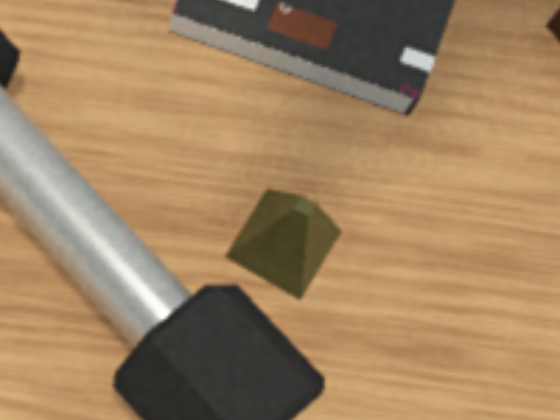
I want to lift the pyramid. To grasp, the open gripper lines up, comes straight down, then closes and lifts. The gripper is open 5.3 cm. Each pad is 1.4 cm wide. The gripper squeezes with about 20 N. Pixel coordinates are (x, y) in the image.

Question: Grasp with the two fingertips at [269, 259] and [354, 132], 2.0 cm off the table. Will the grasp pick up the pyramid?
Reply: Yes.
